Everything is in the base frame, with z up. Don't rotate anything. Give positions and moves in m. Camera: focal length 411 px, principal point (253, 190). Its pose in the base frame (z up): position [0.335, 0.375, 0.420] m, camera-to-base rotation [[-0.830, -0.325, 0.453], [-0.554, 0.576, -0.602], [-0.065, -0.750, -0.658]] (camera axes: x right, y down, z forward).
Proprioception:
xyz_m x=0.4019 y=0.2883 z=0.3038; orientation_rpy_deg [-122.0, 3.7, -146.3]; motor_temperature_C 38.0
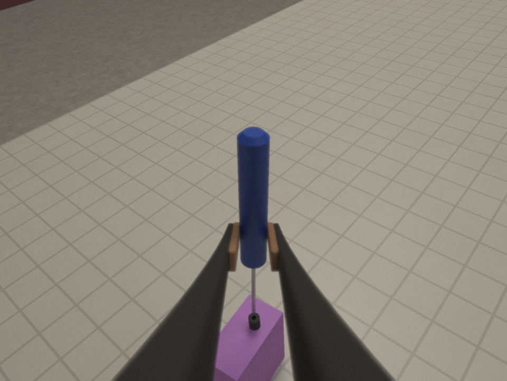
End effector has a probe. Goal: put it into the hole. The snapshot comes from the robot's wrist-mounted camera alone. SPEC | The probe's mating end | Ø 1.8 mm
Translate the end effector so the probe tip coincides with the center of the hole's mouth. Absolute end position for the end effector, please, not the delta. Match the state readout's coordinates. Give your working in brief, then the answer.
Now at x=0.4019 y=0.2883 z=0.3038
Move by x=-0.0001 y=0.0001 z=-0.0024
x: 0.4019 - 0.0001 = 0.4018
y: 0.2883 + 0.0001 = 0.2884
z: 0.3038 - 0.0024 = 0.3014
=> x=0.4018 y=0.2884 z=0.3014
